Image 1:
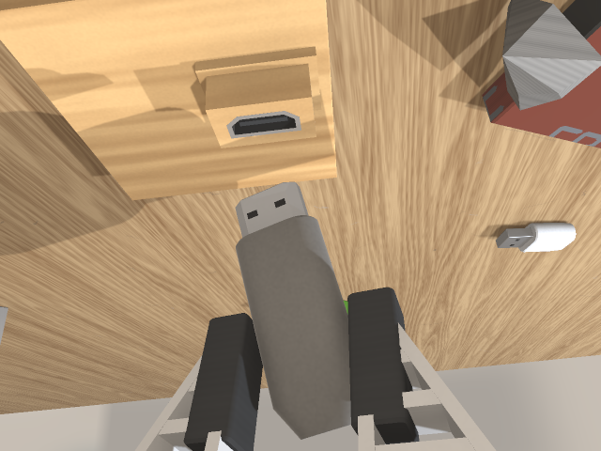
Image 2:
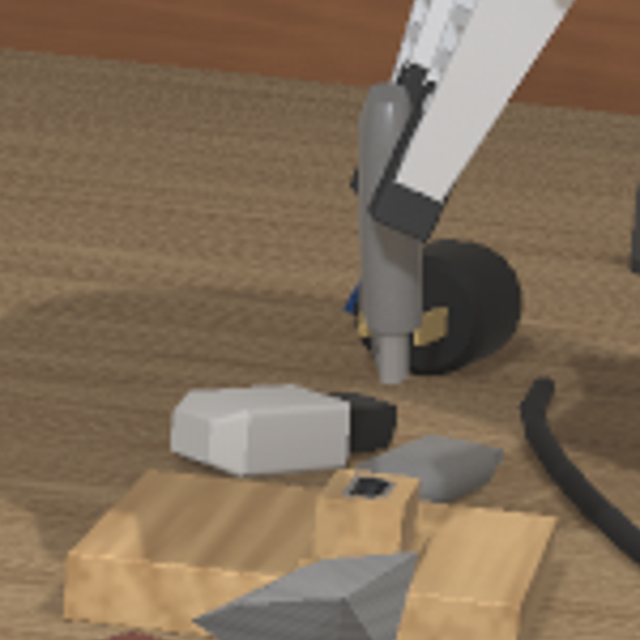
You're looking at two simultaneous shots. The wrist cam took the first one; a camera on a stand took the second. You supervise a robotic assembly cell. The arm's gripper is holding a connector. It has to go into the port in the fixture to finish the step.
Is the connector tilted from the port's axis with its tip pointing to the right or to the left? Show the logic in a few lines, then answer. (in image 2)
Tip at (391, 369)
30 mm back along its center line: (389, 194)
If it were straight, that would be at (407, 187)
The difference has a component of 17.2 px to the left
At about 6.23 px/mm, that's 17.2 / 6.23 = 2.8 mm
Its tail end leans asin(2.8 / 30) = 5° that way, so its tip points to the right
Answer: right
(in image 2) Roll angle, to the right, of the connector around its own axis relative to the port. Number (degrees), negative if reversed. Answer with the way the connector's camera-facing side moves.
14
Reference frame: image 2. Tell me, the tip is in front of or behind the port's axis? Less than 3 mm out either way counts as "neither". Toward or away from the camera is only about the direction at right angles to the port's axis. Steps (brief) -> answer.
Image 2: tip at (391, 369), port at (370, 487)
Image 1: tip at (265, 194), port at (263, 124)
Let g be the gap along the axis, d the offset away from image 2's camera, and s the offset to the right in image 2
s ≈ 1.7 mm
In image 2 it looks 19.6 mm out along the axis: 0.98 g + 0.21 d = 19.6
In image 1 it looks -0.2 mm across the axis (right is positive): -0.97 d - 0.26 s = -0.2
Solving: g = 20.1 mm, d = -0.2 mm
Answer: neither
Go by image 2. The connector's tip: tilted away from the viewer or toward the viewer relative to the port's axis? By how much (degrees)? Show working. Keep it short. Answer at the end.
If it were straight, the connector would be seen about 79° from end-on
It's seen about 69° from end-on
Its tail end leans 79 - 69 = 10° toward the viewer, so its tip points away from the viewer
Answer: away, 10°
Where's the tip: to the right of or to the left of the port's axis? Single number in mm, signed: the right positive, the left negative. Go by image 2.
1.7
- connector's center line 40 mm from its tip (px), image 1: (319, 389)
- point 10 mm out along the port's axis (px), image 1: (265, 159)
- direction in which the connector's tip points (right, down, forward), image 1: [-0.27, -0.88, 0.40]
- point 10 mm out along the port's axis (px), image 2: (375, 428)
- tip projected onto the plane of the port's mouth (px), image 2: (380, 488)
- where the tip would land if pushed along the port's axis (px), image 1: (262, 119)
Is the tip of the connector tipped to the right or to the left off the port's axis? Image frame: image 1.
left
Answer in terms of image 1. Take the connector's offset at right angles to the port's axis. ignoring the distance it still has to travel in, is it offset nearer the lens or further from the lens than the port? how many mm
nearer the lens, 1.7 mm
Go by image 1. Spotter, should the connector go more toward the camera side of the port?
No
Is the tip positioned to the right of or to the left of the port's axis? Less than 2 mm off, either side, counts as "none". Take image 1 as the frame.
none
